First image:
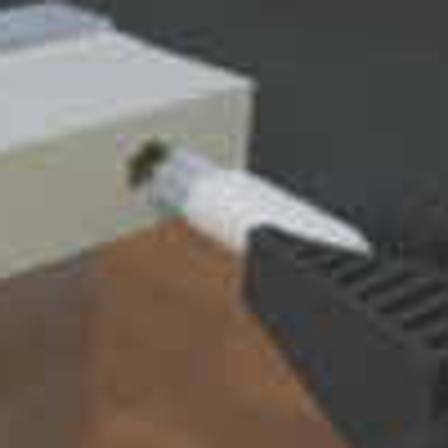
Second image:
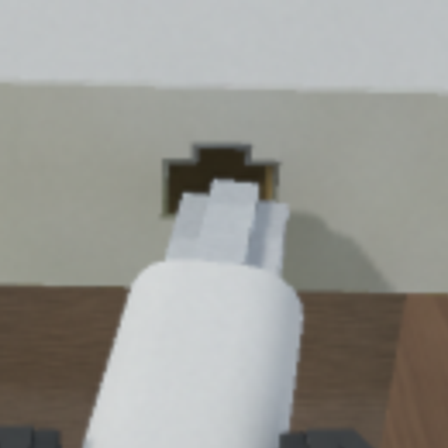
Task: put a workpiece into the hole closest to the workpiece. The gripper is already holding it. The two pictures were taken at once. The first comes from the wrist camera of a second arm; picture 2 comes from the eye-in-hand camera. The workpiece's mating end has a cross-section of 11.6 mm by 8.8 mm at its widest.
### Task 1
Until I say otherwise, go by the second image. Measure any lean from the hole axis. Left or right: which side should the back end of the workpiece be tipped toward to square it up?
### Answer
Right

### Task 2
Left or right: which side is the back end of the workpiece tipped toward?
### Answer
Left

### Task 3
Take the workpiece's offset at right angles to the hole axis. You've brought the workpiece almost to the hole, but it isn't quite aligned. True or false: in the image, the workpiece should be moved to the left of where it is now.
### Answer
True

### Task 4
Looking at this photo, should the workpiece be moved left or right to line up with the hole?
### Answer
It should be moved left.

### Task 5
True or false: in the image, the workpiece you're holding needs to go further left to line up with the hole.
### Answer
True
